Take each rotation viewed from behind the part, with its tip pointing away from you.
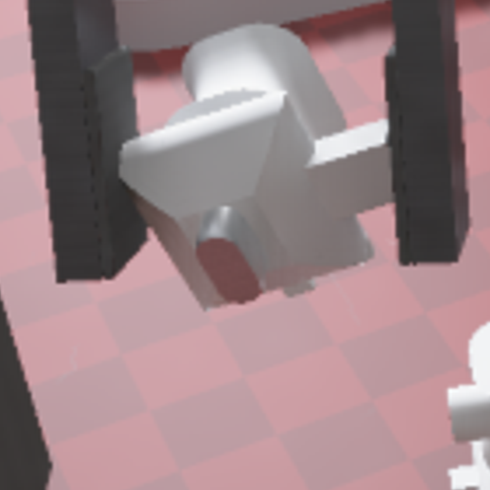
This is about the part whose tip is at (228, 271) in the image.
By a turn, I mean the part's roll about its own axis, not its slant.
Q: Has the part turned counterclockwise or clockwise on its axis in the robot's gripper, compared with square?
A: Clockwise
